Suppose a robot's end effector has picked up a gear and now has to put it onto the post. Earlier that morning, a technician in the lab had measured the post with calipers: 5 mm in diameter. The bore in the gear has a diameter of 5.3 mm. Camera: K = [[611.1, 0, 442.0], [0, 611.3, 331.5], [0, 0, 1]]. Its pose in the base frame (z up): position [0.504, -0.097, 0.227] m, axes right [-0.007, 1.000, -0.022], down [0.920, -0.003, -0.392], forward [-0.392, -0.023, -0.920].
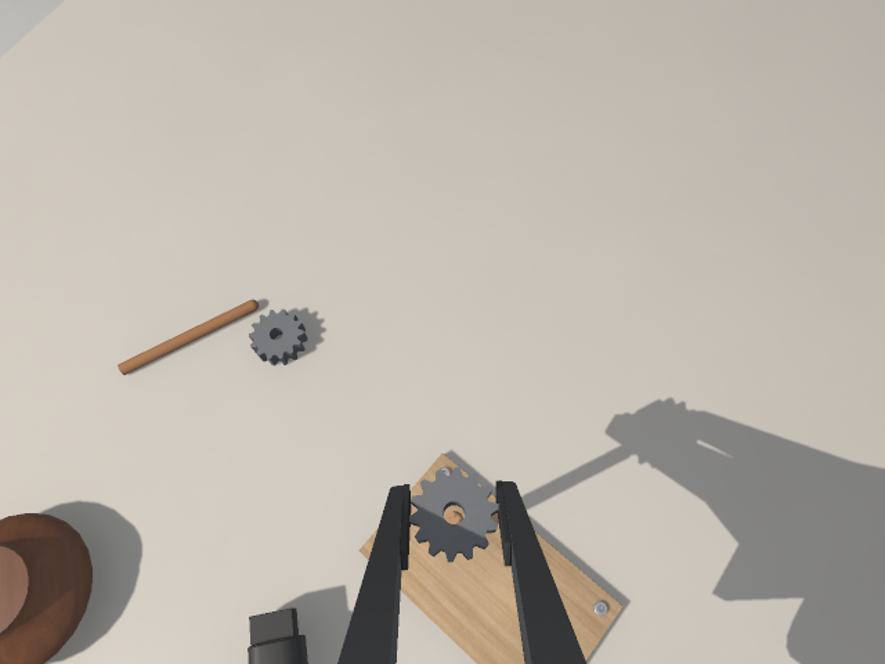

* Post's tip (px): [454, 520]
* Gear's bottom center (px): [454, 516]
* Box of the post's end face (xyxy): [444, 510, 463, 530]
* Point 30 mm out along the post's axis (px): [453, 505]
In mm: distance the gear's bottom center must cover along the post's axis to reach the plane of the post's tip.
Hard to tell from nearly end-on: probably 7 to 25 mm. A look from the side would help.
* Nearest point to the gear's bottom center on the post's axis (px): [454, 516]
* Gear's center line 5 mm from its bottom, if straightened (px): [454, 513]
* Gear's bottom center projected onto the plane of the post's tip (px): [454, 520]
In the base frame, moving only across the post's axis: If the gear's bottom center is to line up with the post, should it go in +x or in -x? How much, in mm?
0.0 mm
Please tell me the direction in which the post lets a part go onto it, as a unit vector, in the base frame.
[0.00, 0.00, -1.00]
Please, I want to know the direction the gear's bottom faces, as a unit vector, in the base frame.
[0.00, 0.00, -1.00]
